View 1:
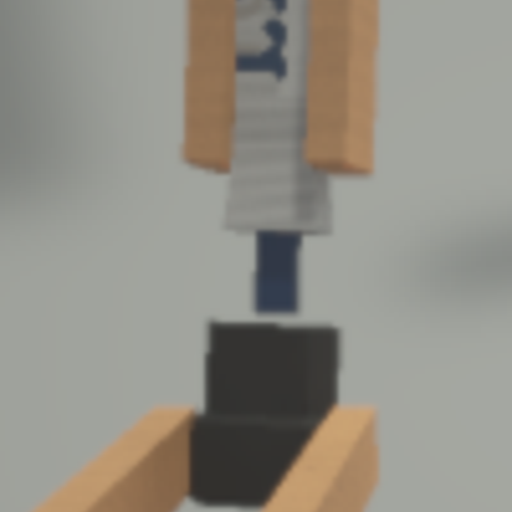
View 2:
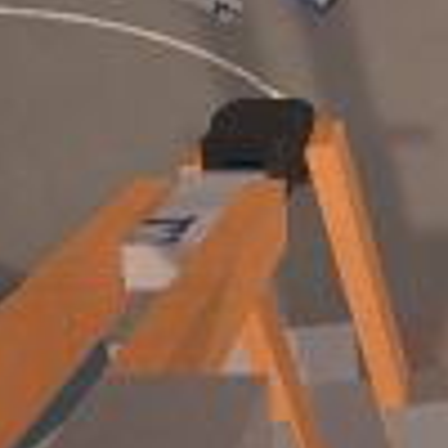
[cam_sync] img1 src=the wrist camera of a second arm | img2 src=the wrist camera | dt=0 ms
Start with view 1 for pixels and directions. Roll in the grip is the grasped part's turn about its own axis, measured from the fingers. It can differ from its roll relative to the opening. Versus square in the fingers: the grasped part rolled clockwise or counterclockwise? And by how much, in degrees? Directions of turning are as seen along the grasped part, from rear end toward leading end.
Unclear from this view: somewhere between 13 deg clockwise and 21 deg counterclockwise. I'd look again from closer, or from another side.

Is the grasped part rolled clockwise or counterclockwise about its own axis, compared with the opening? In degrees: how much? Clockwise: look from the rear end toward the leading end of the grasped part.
Can't tell exactly from this view: somewhere between 6 deg clockwise and 28 deg counterclockwise. A closer look or another angle would help.
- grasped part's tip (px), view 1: [275, 314]
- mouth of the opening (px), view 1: [275, 323]
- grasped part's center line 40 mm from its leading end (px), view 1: [286, 14]
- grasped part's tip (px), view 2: [242, 171]
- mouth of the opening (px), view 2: [244, 169]
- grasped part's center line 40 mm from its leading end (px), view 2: [173, 258]
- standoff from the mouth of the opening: 1.3 mm
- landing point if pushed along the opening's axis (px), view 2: [243, 169]
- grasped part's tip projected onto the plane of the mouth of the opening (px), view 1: [275, 323]
